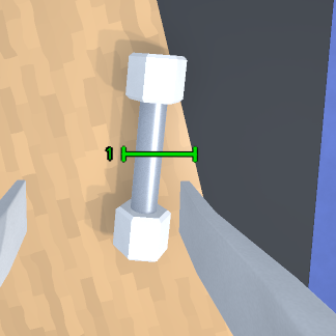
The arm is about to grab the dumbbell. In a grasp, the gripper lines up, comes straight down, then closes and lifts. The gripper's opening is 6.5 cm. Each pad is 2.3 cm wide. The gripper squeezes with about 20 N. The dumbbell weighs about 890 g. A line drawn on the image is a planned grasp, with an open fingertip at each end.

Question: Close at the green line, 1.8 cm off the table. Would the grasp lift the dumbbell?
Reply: Yes
